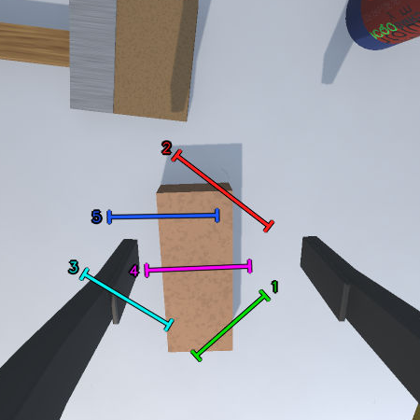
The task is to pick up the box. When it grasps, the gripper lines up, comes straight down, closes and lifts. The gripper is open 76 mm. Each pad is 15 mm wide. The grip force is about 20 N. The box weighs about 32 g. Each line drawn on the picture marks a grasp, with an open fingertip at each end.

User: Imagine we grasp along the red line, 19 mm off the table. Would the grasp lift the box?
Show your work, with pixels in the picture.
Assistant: Open fingertips: (176, 155) and (268, 226)
Way in: clear.
The fingers overlap it by 3 mm from their tips.
They meet a corner or a slope.
That's too steep for friction to hold.
Answer: No
